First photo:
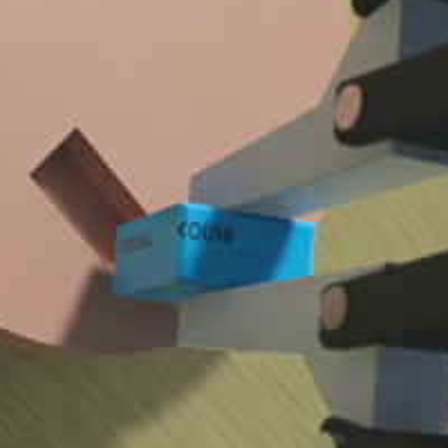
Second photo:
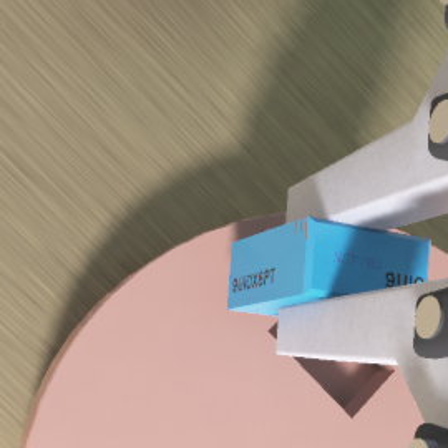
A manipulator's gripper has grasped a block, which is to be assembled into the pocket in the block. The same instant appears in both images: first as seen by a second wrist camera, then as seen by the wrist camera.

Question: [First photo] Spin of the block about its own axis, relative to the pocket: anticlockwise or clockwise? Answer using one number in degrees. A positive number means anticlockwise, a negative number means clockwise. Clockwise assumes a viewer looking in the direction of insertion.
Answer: 39

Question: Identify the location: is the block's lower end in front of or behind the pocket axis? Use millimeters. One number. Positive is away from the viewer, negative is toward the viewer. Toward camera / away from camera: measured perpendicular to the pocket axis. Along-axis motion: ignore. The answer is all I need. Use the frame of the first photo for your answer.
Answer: 7.7

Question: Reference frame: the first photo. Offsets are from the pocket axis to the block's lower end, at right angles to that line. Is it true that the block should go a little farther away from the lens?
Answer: No

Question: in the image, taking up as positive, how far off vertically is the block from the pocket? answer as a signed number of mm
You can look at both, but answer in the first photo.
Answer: -13.1 mm

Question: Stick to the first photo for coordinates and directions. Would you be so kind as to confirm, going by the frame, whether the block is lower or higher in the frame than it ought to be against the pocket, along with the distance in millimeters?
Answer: Lower, 13.1 mm

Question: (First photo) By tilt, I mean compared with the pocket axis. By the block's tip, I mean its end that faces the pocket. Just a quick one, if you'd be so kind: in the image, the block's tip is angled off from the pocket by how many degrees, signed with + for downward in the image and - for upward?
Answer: +2°

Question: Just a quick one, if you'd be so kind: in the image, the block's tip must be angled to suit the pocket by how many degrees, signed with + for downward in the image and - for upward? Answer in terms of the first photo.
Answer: -2°

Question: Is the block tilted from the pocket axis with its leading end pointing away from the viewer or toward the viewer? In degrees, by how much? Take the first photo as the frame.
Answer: 9 deg away

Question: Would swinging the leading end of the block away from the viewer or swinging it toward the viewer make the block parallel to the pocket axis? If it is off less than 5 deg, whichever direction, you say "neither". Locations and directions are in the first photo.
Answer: Toward
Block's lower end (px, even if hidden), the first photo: (172, 269)
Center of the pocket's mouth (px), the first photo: (96, 202)
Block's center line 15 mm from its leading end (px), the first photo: (213, 260)
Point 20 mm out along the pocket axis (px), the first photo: (163, 180)
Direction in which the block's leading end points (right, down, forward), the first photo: [-0.33, -0.01, 0.95]
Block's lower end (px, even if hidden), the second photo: (283, 285)
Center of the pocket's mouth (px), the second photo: (332, 351)
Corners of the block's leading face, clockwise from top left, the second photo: (233, 249), (333, 265), (330, 319), (229, 305)
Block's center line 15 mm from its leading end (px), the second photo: (331, 274)
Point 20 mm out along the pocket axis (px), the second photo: (383, 345)
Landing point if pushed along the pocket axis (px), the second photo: (272, 288)
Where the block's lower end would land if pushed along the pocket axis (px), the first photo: (155, 272)
